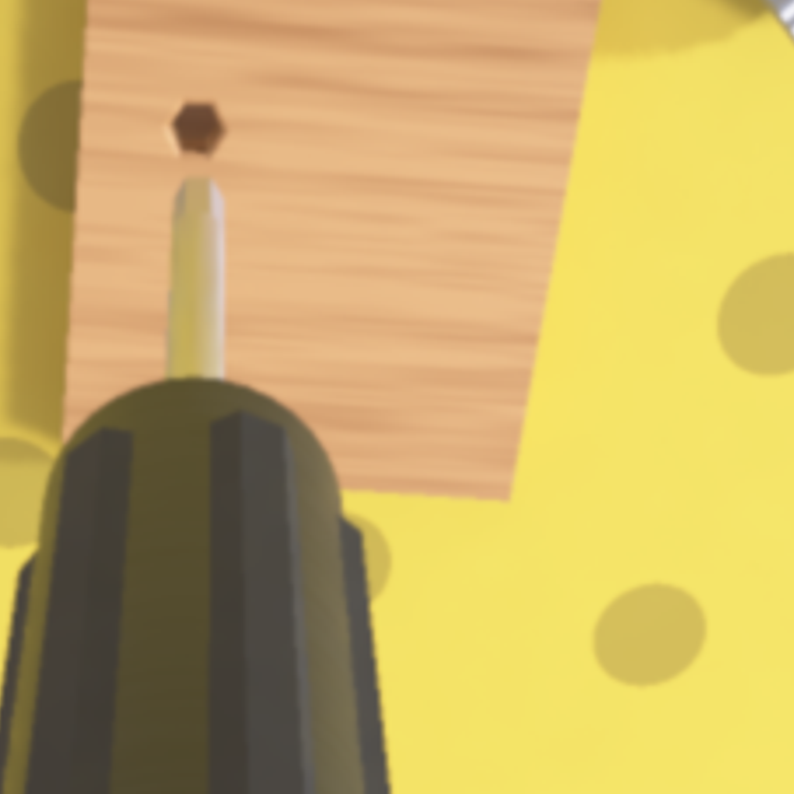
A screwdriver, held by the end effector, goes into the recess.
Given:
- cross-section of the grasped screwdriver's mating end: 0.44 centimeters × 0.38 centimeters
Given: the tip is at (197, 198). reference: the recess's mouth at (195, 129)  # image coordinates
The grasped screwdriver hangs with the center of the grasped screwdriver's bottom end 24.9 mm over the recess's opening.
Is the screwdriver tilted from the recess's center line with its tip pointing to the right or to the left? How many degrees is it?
1 degree right
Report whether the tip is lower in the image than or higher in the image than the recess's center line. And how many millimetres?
0.5 mm higher
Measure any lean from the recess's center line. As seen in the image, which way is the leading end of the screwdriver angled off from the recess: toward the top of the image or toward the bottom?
top
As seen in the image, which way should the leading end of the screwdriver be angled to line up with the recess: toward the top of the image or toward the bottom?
bottom
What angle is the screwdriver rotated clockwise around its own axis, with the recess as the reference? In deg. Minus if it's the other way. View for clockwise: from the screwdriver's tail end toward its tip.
-4
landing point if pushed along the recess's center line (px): (194, 123)
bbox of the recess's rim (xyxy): [170, 103, 221, 154]
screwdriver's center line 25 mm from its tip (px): (196, 302)
